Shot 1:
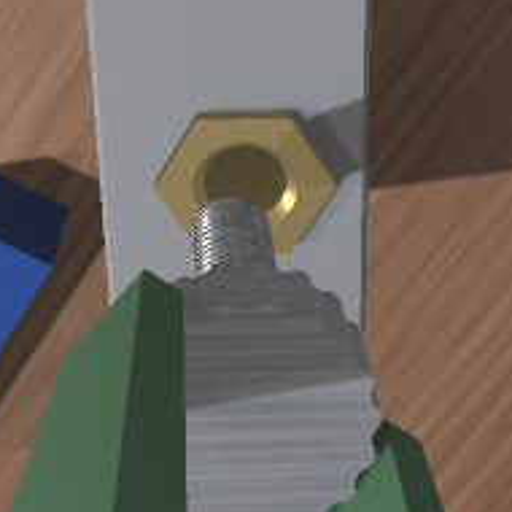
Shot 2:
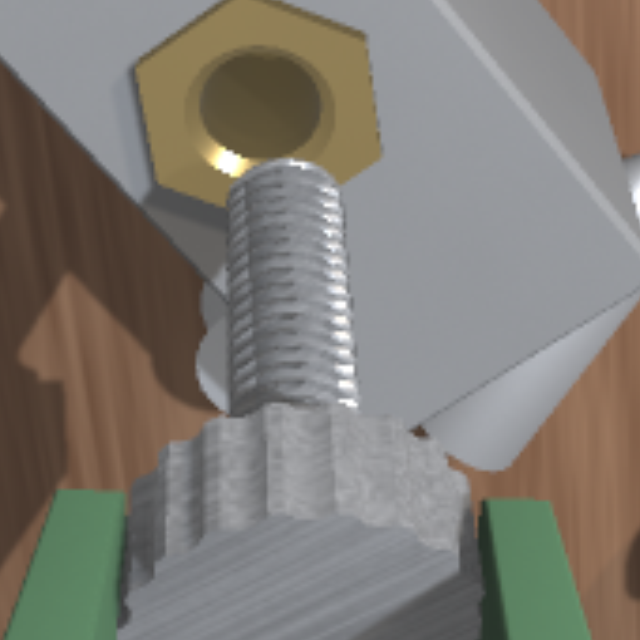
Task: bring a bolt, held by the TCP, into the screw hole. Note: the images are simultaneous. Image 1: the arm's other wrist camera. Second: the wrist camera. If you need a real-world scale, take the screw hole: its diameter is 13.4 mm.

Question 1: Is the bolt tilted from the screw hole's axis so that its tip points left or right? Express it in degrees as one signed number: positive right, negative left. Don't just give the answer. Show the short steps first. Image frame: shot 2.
Tip at [285, 199]
30 mm back along its center line: [295, 436]
If it were straight, that would be at [275, 385]
The difference has a component of 24.1 px right
At about 11.66 px/mm, that's 24.1 / 11.66 = 2.1 mm
Its tail end leans asin(2.1 / 30) = 4° that way, so its tip points left
Final answer: -4
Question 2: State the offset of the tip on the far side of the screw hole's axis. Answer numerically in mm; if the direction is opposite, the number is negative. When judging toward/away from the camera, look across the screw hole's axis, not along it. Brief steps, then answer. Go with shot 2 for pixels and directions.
Shot 2: tip at [285, 199], screw hole at [259, 114]
Shot 1: tip at [230, 232], screw hole at [244, 187]
Let g be the gap along the axis, d the offset away from shot 2's camera, and s the offset to the right in shot 2
s ≈ 3.2 mm
In shot 2 it looks 8.4 mm out along the axis: 0.48 g + 0.88 d - 0.02 s = 8.4
In shot 1 it looks 6.5 mm out along the axis: 0.55 g - 0.65 d - 0.52 s = 6.5
Solving: g = 15.9 mm, d = 0.9 mm
Final answer: 0.9
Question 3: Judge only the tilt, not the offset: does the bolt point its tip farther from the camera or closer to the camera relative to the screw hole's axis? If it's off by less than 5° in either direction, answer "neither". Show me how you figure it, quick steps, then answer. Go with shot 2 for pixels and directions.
Tip at [285, 199]
30 mm back along its center line: [295, 436]
If it were straight, that would be at [275, 385]
The difference has a component of 55.0 px farther from the camera
At about 9.56 px/mm, that's 55.0 / 9.56 = 5.8 mm
Its tail end leans asin(5.8 / 30) = 11° that way, so its tip points closer to the camera
Final answer: Closer
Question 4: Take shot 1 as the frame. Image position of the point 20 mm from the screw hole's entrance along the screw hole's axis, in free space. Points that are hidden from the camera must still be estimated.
[242, 266]
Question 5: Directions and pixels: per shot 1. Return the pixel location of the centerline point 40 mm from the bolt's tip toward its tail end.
[244, 381]
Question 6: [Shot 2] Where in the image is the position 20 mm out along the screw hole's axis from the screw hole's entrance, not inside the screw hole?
[251, 211]
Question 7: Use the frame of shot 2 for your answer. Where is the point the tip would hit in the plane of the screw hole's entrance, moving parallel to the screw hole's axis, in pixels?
[288, 123]
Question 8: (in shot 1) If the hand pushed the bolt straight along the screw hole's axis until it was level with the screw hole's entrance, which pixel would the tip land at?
[233, 172]
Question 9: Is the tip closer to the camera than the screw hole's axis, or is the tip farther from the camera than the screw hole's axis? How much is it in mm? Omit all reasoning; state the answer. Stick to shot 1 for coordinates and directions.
Closer, 2.7 mm
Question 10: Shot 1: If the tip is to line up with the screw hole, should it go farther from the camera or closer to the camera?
Farther
